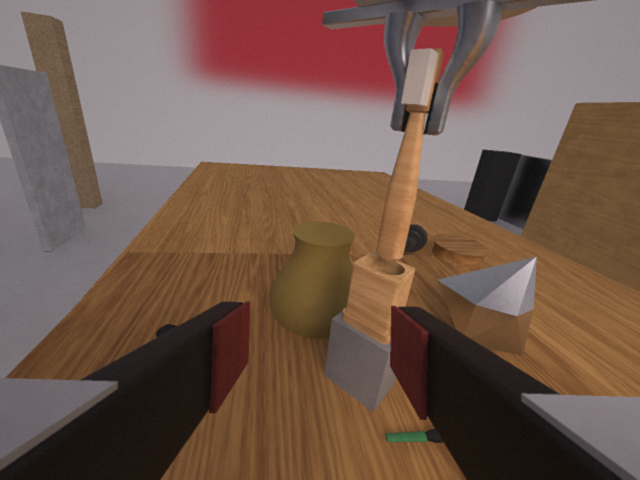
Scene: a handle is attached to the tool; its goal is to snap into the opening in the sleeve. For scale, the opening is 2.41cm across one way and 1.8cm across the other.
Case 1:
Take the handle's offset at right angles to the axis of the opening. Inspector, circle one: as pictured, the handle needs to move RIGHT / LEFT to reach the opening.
Left
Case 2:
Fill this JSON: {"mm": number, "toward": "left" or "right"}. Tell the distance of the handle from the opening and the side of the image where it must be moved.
{"mm": 1.1, "toward": "left"}
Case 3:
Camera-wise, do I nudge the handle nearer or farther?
nearer
